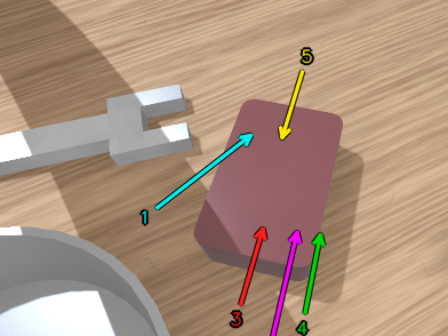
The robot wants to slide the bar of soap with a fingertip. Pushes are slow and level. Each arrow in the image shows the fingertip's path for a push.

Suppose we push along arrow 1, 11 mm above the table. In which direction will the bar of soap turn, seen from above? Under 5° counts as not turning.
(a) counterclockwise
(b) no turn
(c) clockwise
c
